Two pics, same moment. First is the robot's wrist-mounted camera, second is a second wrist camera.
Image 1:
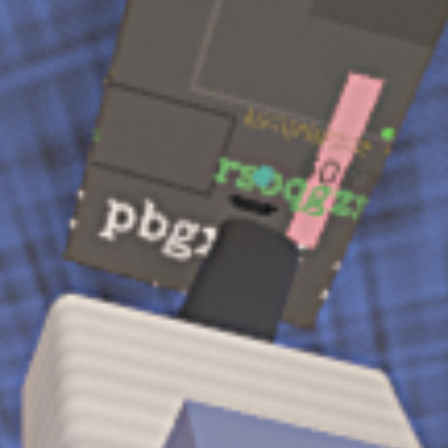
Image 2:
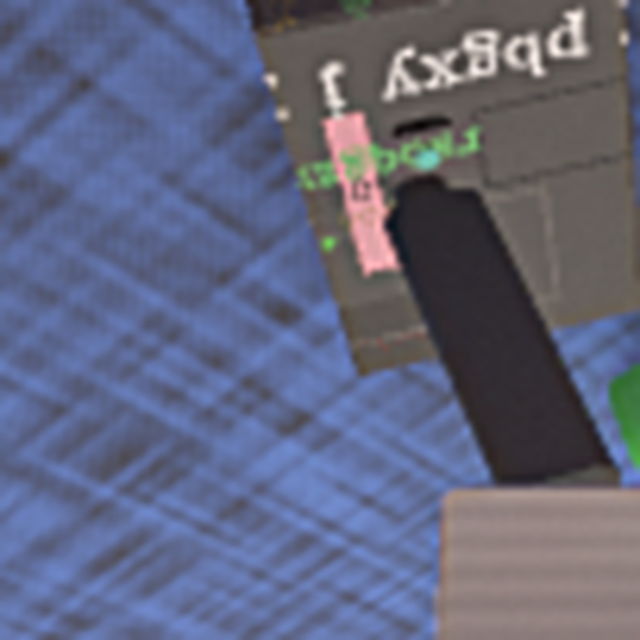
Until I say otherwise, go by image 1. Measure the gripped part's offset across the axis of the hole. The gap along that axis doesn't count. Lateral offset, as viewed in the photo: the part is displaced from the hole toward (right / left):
Right
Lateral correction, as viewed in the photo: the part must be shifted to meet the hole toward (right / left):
Left
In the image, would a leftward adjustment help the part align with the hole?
Yes
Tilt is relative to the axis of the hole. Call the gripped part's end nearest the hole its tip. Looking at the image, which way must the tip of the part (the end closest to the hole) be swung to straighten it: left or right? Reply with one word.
left
